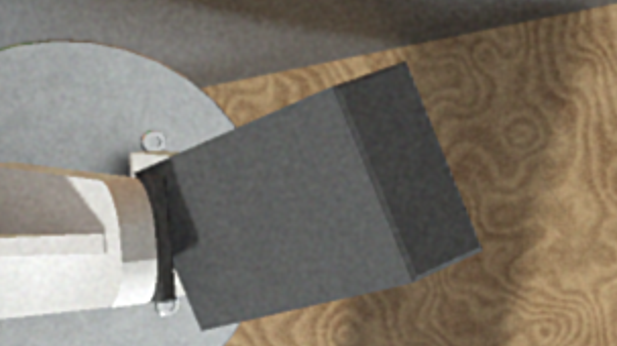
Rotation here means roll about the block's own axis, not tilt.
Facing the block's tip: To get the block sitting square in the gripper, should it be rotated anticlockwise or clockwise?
Clockwise
